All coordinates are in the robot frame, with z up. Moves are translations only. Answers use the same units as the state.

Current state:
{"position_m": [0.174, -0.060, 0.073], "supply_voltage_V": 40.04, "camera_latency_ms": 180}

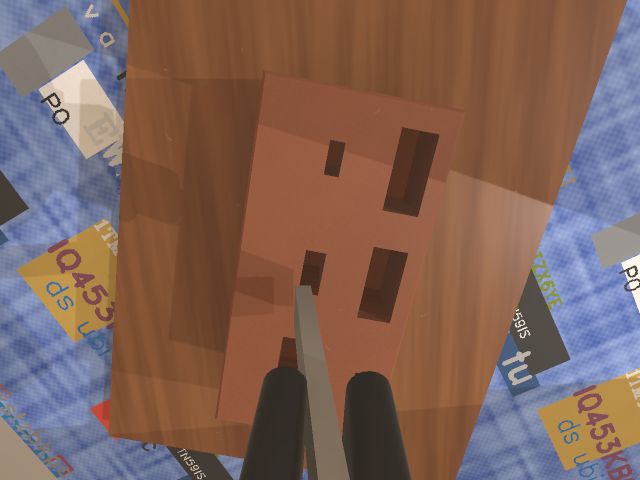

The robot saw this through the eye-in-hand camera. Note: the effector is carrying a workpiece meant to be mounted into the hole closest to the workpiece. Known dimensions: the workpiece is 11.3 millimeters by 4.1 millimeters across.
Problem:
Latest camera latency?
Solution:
180 ms
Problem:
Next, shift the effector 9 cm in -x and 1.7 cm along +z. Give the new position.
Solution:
[0.084, -0.060, 0.090]
